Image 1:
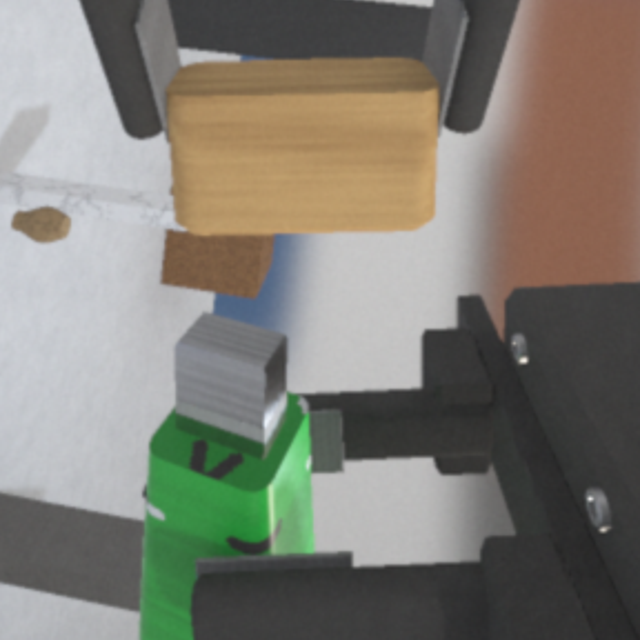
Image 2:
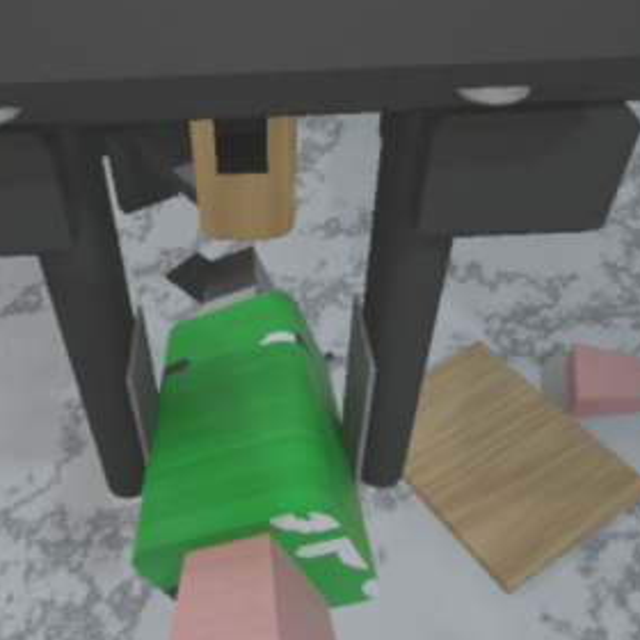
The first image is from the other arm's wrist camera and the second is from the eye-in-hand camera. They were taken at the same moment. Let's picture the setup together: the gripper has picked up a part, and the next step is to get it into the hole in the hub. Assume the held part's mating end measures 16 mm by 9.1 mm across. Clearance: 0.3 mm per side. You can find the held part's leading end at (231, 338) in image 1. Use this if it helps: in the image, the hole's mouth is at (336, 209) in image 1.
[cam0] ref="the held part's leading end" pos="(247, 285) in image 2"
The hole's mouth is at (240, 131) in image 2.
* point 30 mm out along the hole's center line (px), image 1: (337, 375)
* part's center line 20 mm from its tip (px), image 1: (231, 440)
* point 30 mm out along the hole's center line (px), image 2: (244, 224)
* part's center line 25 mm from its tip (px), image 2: (252, 392)
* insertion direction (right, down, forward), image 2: [-0.03, -0.75, 0.67]
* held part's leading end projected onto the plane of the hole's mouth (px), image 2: (244, 215)
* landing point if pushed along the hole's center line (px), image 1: (225, 211)

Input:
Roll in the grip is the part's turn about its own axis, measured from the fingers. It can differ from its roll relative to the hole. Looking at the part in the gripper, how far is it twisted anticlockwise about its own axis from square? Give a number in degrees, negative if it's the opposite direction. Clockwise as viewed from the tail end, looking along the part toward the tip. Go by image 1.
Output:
21

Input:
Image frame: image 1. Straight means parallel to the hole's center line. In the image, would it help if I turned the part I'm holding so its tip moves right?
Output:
No

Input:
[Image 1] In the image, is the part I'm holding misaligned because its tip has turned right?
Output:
Yes

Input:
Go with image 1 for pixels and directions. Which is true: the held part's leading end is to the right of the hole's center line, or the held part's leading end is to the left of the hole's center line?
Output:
left

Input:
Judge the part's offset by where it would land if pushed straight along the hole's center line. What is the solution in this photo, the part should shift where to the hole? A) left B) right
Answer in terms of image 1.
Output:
B

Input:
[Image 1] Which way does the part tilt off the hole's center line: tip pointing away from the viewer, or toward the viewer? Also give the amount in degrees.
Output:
0 degrees

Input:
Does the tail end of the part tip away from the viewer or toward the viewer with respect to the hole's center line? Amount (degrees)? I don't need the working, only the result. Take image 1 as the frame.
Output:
0 degrees

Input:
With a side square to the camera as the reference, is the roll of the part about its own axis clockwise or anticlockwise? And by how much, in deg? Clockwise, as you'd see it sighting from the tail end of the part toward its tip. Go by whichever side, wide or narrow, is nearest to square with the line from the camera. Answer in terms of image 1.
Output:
27 degrees anticlockwise

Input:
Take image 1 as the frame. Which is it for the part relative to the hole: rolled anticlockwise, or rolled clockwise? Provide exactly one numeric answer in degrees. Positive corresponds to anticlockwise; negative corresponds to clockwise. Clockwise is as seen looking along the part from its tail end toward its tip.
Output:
21
